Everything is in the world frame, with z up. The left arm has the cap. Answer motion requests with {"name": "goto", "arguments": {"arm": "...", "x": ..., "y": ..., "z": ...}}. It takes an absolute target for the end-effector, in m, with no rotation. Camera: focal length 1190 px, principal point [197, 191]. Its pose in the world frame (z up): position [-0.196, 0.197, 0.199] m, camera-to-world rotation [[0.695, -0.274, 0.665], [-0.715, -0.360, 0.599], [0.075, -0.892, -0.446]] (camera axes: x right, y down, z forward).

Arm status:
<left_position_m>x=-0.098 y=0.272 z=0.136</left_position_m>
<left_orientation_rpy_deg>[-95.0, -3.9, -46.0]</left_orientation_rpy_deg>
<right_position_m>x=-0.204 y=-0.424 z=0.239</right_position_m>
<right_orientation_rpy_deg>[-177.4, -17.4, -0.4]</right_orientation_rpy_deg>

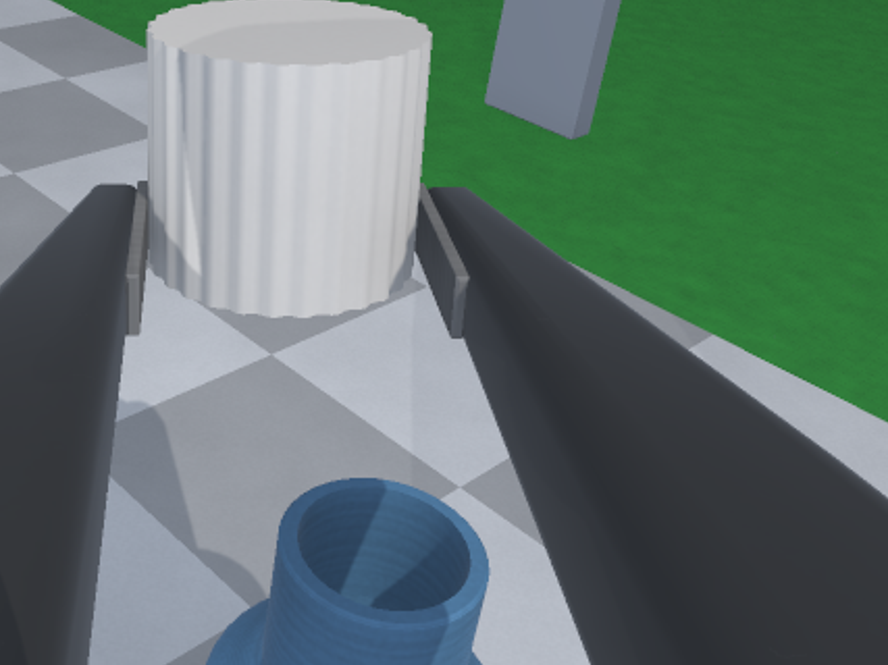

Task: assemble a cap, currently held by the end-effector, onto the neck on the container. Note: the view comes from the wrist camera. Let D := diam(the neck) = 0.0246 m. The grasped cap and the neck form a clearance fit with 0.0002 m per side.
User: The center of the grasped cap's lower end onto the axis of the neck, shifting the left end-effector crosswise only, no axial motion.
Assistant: {"name": "goto", "arguments": {"arm": "left", "x": -0.099, "y": 0.251, "z": 0.136}}
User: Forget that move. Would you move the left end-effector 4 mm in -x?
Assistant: {"name": "goto", "arguments": {"arm": "left", "x": -0.102, "y": 0.272, "z": 0.136}}
